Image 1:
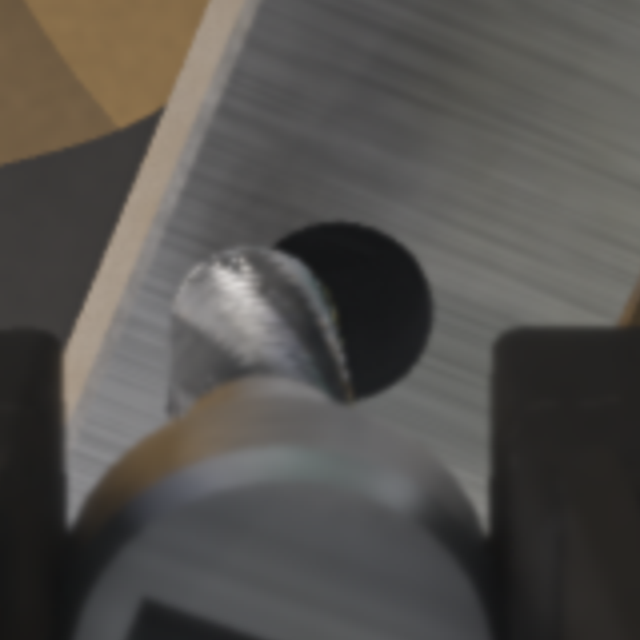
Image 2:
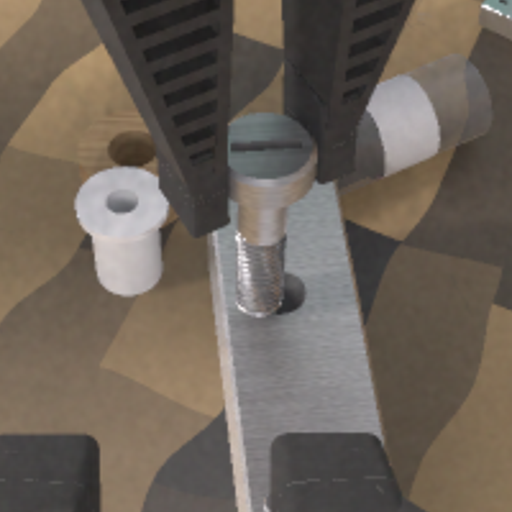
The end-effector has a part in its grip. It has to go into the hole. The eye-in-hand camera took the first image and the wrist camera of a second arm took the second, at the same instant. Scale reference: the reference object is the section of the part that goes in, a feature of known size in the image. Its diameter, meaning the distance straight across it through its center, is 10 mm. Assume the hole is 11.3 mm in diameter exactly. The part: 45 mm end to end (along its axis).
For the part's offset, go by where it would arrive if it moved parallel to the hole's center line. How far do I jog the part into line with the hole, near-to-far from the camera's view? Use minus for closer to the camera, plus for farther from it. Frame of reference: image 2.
+3 mm
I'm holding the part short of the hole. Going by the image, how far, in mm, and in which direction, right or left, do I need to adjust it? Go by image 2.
4 mm, right
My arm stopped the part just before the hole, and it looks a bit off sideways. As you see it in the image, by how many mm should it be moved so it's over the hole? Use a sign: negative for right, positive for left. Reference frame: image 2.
-4 mm
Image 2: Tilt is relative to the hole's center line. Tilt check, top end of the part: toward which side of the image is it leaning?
Right
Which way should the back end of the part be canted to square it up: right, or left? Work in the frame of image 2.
It should be canted left.
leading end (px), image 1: (252, 324)
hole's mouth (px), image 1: (337, 313)
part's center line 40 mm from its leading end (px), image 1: (278, 624)
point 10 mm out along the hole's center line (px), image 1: (342, 370)
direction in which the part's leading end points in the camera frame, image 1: [-0.04, -0.25, 0.97]
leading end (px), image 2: (258, 298)
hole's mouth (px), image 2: (279, 292)
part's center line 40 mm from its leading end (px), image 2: (264, 163)
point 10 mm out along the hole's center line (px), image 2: (279, 262)
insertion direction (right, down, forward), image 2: [0.04, 0.60, 0.80]
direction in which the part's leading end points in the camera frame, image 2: [0.01, 0.61, 0.79]
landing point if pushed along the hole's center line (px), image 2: (258, 302)
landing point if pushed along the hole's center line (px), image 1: (252, 317)
